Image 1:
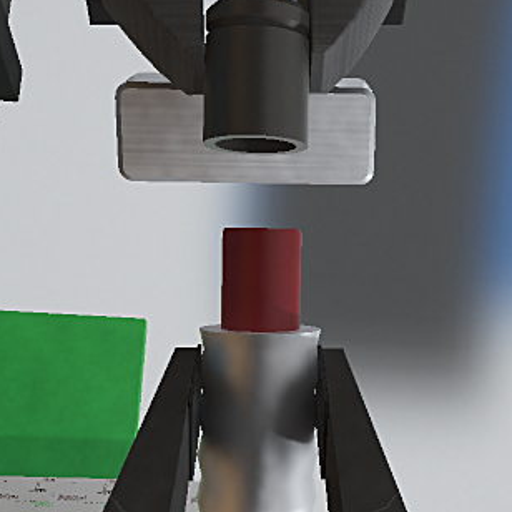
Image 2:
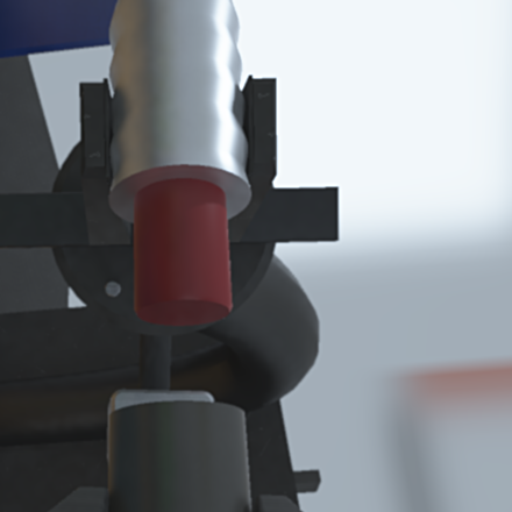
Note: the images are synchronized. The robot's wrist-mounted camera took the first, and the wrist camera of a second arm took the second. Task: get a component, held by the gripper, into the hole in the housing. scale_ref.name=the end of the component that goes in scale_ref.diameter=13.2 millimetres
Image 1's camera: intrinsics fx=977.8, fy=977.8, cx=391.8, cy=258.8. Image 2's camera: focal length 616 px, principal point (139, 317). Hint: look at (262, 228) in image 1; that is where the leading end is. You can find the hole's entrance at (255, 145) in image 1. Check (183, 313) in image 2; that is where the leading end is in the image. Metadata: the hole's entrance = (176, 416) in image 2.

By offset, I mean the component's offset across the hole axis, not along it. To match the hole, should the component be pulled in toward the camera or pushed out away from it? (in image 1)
Pulled in

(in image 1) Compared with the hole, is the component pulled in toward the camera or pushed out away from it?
Pushed out

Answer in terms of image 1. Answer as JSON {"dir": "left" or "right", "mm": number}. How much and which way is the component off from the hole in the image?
{"dir": "right", "mm": 1.3}

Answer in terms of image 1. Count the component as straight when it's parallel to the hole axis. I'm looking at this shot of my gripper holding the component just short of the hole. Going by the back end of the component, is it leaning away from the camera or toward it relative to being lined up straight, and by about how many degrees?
Away from the camera, 5°
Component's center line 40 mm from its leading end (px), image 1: (257, 464)
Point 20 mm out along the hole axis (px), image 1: (253, 264)
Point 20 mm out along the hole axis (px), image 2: (171, 276)
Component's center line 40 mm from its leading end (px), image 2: (175, 63)
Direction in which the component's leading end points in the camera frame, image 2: [0.01, 0.96, -0.27]
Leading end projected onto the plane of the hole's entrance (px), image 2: (187, 413)
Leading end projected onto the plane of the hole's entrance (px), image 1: (263, 147)
